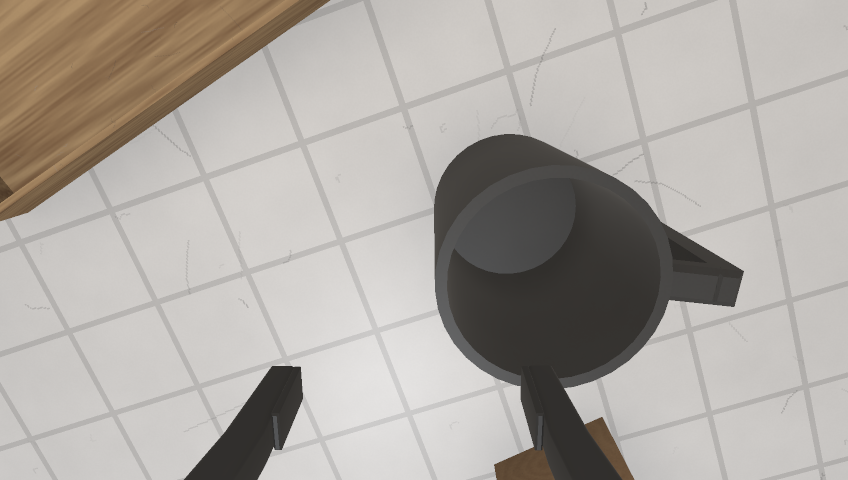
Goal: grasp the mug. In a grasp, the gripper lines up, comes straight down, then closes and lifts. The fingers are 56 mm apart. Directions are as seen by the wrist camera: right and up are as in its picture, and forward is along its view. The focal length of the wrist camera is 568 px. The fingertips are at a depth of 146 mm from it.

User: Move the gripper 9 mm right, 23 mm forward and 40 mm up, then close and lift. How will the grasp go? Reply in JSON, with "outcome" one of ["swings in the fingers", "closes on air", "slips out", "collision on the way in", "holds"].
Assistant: {"outcome": "holds"}

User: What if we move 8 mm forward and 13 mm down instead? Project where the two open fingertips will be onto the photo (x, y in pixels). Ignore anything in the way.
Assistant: [308, 422] and [515, 422]

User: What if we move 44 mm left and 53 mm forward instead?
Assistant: [208, 344] and [367, 344]

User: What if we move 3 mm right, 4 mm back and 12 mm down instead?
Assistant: [311, 436] and [536, 436]

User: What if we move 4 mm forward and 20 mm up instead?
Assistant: [305, 301] and [518, 300]
